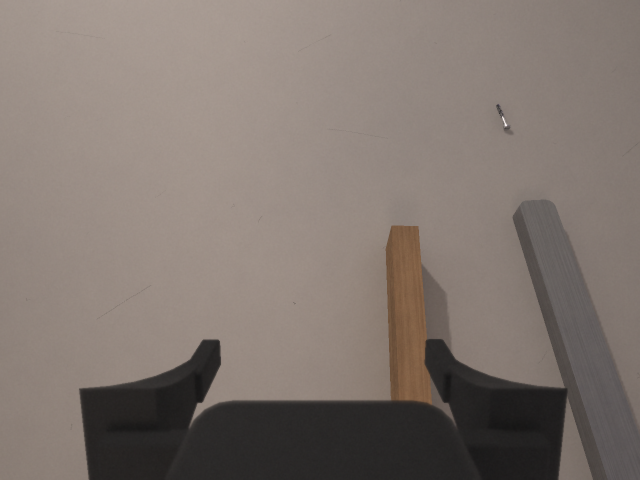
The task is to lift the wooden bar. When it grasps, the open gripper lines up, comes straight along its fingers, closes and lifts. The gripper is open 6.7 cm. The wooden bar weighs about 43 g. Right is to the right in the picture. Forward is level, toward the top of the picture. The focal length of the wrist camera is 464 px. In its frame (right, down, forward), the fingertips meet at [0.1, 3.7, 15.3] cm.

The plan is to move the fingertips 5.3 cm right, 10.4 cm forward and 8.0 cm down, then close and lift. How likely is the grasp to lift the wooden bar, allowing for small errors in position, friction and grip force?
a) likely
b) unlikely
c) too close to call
b

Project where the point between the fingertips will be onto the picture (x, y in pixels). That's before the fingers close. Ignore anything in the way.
[411, 214]

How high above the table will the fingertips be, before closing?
4.8 cm

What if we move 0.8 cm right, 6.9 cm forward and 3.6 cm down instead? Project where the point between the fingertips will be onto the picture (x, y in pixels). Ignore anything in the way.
[338, 227]

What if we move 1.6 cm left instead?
[274, 352]

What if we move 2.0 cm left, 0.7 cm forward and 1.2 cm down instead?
[267, 343]

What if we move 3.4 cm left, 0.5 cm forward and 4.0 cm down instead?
[238, 367]

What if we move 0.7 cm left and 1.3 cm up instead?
[300, 339]

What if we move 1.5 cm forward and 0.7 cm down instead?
[322, 316]

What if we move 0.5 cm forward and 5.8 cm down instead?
[322, 376]

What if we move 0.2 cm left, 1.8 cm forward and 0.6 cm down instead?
[316, 307]
